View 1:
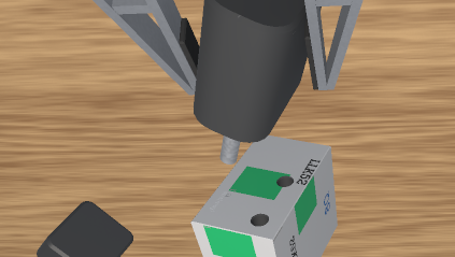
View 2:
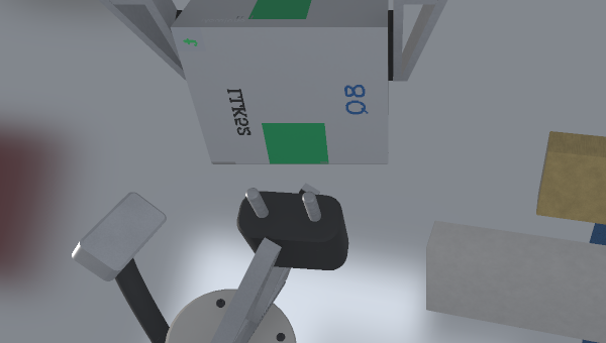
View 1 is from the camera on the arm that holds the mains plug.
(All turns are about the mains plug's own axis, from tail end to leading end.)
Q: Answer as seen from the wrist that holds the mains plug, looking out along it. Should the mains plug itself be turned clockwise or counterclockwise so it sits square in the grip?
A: counterclockwise
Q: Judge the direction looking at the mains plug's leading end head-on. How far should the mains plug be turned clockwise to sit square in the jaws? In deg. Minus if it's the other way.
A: 16.0
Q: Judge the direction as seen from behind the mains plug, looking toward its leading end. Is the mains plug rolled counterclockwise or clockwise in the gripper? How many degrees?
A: clockwise, 16.0 deg
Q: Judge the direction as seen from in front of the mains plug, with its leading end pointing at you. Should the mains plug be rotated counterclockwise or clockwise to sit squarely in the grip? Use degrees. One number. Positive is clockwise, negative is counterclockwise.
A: 16.0
